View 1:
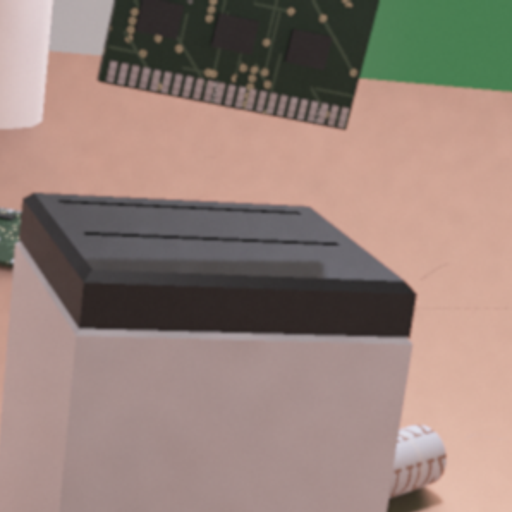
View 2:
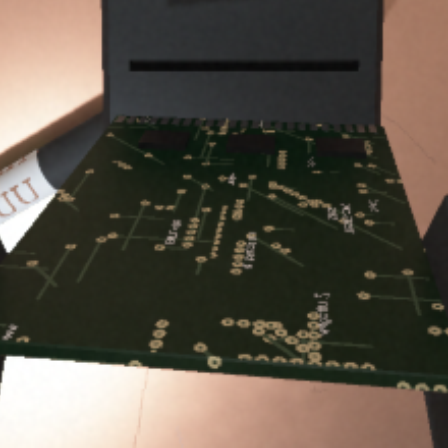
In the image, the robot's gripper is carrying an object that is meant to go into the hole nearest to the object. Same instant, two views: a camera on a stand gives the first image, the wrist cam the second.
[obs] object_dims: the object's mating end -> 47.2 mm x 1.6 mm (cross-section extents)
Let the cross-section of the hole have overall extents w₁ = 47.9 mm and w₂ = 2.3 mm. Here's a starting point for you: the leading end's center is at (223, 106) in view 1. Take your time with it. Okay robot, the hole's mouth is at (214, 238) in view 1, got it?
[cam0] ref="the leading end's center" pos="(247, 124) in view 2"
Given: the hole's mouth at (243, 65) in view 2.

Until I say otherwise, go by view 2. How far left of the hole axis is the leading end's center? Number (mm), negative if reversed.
1.1
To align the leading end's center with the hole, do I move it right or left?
Right
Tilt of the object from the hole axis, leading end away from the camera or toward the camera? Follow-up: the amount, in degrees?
Away, 1°
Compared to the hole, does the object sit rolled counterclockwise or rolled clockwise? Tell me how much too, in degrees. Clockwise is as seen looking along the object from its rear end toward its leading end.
0°
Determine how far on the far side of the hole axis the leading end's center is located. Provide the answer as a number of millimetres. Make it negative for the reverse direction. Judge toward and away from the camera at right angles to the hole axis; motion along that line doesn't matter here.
4.6
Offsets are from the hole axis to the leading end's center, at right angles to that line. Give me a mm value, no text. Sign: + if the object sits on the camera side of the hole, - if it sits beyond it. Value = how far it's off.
-4.6
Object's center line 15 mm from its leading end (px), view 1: (243, 22)
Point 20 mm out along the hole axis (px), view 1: (227, 129)
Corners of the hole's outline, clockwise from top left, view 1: (82, 231), (336, 242), (340, 246), (85, 235)
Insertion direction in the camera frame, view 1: [-0.11, 0.94, 0.33]
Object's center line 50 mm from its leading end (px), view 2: (213, 274)
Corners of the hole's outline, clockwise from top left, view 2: (128, 59), (359, 59), (358, 70), (129, 70)
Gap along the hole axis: 23.1 mm
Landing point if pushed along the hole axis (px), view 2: (242, 87)
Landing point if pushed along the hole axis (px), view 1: (208, 232)
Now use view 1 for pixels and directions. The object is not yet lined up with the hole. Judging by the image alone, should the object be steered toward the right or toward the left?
Toward the right
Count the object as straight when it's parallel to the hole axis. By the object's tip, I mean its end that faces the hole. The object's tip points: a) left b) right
a
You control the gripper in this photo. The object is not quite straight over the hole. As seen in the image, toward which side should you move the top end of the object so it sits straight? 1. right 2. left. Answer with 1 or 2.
2
